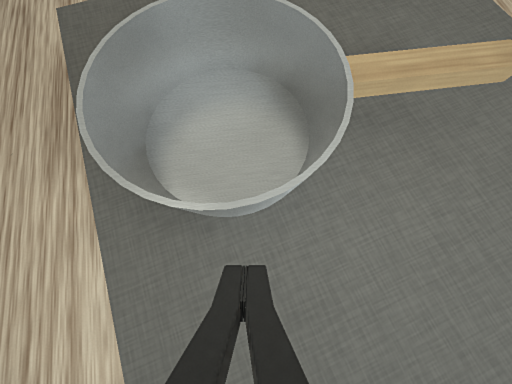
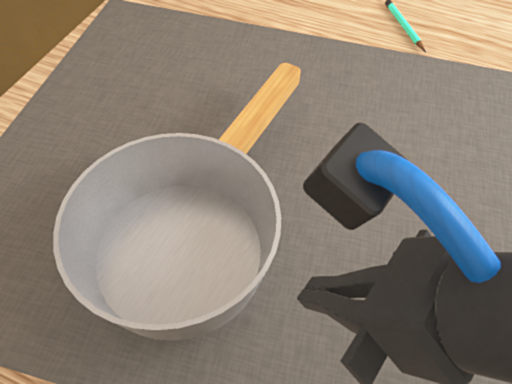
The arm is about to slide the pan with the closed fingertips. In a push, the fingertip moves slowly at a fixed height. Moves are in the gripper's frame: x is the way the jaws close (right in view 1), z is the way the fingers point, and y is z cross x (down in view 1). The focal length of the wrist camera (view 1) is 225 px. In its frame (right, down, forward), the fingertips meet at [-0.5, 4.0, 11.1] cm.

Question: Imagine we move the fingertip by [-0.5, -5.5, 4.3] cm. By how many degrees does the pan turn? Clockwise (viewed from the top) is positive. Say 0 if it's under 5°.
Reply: 0

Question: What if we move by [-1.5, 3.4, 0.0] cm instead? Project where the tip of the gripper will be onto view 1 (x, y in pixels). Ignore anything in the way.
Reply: [219, 325]

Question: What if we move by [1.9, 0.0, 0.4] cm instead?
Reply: [283, 269]

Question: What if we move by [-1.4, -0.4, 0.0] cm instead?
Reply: [216, 268]

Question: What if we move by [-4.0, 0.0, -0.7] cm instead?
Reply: [157, 285]

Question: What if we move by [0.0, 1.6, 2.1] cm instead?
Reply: [247, 273]
